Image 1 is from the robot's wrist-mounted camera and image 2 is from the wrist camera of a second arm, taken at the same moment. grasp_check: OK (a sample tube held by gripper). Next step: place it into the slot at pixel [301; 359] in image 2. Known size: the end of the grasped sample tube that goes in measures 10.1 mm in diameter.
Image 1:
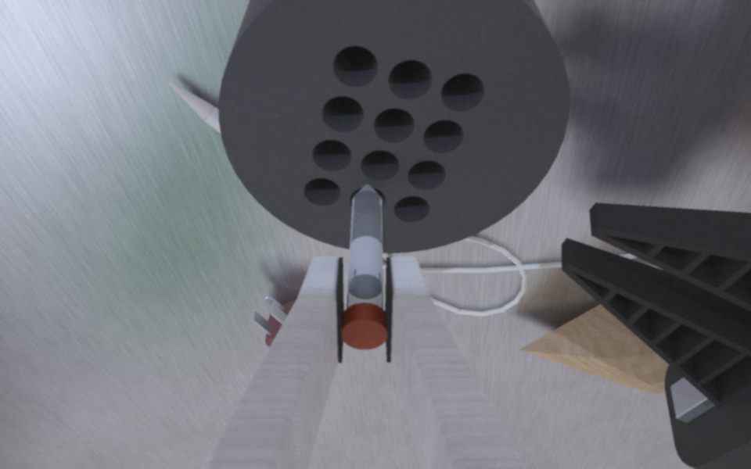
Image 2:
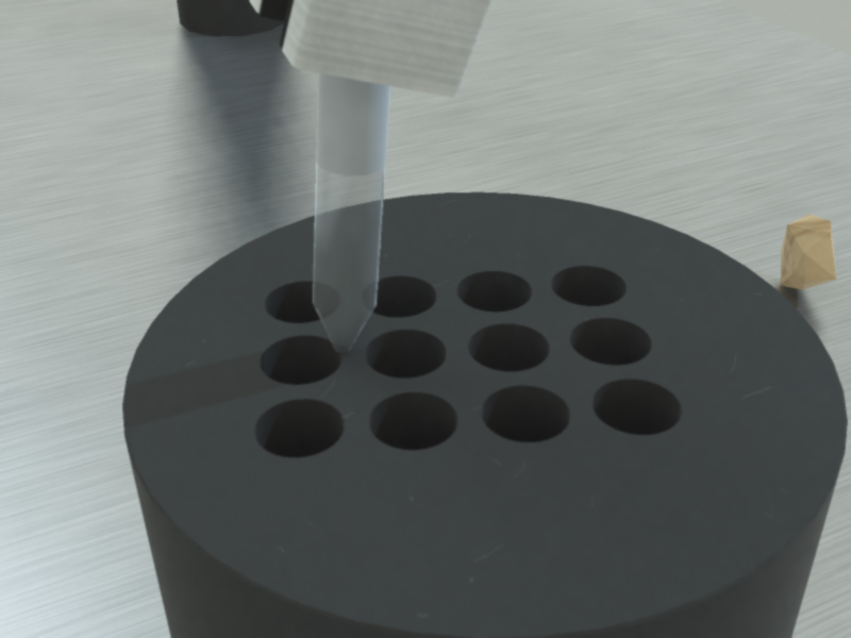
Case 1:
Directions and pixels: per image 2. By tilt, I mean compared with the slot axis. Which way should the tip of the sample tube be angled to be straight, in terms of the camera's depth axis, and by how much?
Away from the camera, 2°

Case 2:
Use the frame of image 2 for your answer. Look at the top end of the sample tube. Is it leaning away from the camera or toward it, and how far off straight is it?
Away from the camera, 2 degrees

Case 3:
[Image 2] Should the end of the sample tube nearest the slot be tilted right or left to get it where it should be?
right

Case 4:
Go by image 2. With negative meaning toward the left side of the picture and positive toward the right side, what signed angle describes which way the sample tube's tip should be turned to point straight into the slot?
+6°

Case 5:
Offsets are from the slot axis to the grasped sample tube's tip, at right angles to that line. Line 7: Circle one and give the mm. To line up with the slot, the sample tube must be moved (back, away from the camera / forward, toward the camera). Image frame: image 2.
Forward, toward the camera, 1.5 mm

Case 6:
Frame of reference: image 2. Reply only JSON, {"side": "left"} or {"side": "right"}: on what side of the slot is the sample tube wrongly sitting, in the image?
{"side": "right"}
